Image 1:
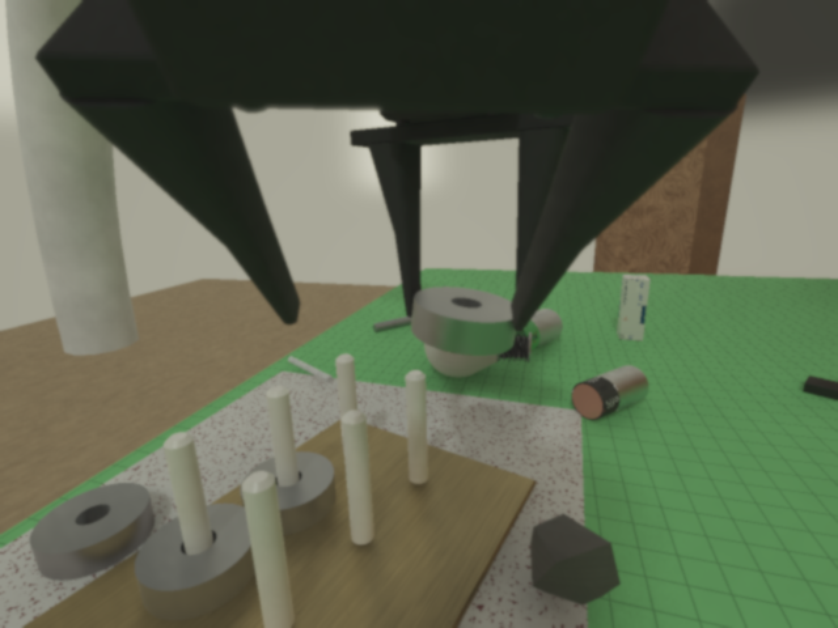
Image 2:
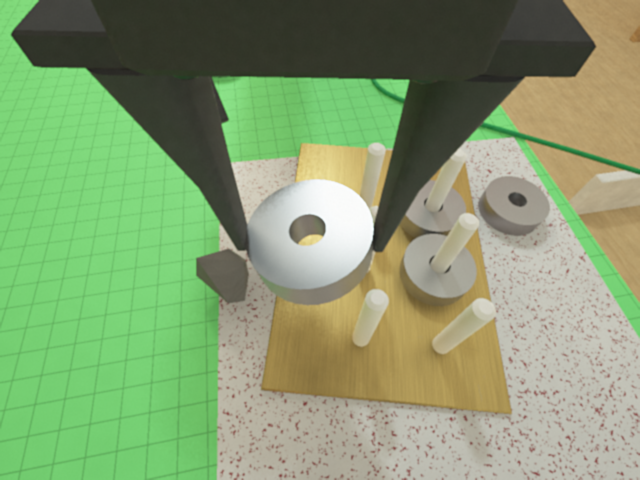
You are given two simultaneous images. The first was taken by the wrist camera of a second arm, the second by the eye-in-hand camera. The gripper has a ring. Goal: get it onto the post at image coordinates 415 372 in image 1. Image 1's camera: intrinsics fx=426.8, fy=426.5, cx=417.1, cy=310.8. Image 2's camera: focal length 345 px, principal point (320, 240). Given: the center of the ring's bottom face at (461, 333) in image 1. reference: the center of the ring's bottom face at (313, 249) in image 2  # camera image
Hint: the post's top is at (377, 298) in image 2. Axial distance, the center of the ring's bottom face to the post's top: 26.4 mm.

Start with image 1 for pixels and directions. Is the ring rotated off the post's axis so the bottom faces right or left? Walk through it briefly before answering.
Bottom at (461, 333)
10 mm back along its center line: (465, 311)
If it were straight, that would be at (461, 310)
The difference has a component of 3.3 px right
At about 2.4 px/mm, that's 3.3 / 2.4 = 1.4 mm
Its top leans asin(1.4 / 10) = 8° that way, so its bottom points left
Answer: Left
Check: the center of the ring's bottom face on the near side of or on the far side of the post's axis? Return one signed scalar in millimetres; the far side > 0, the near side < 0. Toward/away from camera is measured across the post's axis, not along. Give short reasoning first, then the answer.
Image 1: bottom at (461, 333), post at (415, 372)
Image 2: bottom at (313, 249), post at (377, 298)
Let g be the gap along the axis, d the offset away from image 1's camera, and s the offset to the right in image 1
s ≈ 21.3 mm
In image 1 it looks 15.9 mm out along the axis: 0.91 g + 0.4 d - 0.02 s = 15.9
In image 2 it looks -28.4 mm across the axis (right is positive): 0.78 d - 0.62 s = -28.4
Solving: g = 26.5 mm, d = -19.5 mm
Answer: -19.5
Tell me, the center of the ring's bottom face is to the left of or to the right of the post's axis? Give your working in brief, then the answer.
Bottom at (461, 333), post at (415, 372)
Gap along the axis ≈ 26.4 mm
Pushed straight on, it lands at (461, 390)
Its miss has a component of 45.9 px right
Scale that way ≈ 2.15 px/mm
Offset = 45.9 / 2.15 = 21.3 mm
Answer: Right
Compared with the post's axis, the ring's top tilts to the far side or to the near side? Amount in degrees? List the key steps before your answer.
Bottom at (461, 333)
10 mm back along its center line: (465, 311)
If it were straight, that would be at (461, 310)
The difference has a component of 0.4 px to the near side
At about 0.66 px/mm, that's 0.4 / 0.66 = 0.6 mm
Its top leans asin(0.6 / 10) = 3° that way, so its bottom points to the far side
Answer: 3° to the near side
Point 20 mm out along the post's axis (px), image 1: (414, 333)
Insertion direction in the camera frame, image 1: [0.03, 0.96, 0.27]
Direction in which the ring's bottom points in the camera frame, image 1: [-0.11, 0.94, 0.33]
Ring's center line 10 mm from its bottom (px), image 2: (309, 235)
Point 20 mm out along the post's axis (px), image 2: (386, 278)
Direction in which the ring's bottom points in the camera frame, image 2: [0.13, 0.52, 0.84]
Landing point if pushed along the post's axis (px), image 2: (313, 279)
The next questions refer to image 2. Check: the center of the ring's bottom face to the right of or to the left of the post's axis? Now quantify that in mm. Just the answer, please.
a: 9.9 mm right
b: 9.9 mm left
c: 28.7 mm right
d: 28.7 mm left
d
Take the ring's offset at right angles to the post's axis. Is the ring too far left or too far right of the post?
left
